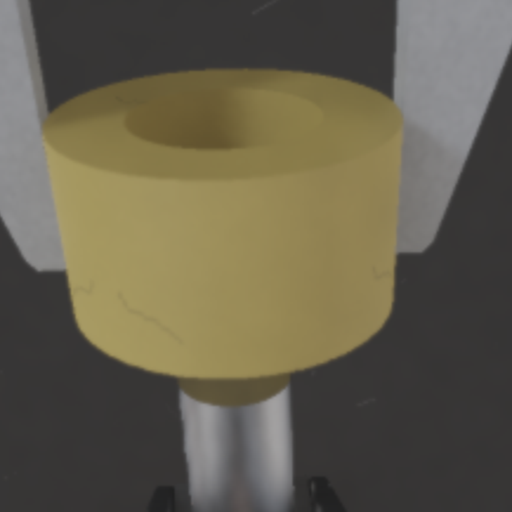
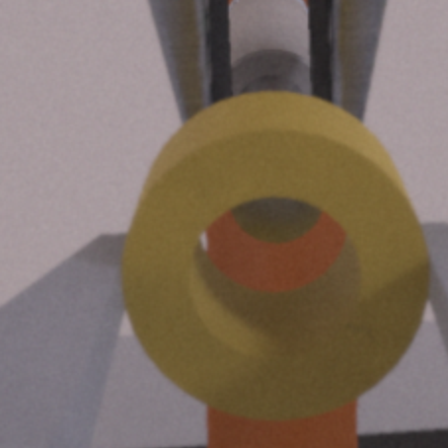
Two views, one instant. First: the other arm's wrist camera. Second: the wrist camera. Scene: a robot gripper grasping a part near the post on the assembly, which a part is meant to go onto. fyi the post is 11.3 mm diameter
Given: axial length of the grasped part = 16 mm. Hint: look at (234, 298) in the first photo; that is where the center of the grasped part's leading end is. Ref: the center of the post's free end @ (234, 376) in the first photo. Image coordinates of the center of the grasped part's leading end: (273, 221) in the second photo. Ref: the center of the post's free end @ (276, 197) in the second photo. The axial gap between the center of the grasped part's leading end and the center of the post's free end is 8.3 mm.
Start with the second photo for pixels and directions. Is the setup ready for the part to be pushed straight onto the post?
Yes. It's lined up and straight, so slide it straight on.
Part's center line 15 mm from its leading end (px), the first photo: (224, 133)
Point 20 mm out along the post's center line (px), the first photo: (221, 173)
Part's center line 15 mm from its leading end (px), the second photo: (274, 273)
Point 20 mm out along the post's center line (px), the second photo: (279, 260)
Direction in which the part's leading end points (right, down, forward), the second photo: [0.02, -0.20, 0.98]
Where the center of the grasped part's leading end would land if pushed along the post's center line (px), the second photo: (272, 198)
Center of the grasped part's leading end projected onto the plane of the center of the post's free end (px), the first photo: (239, 375)
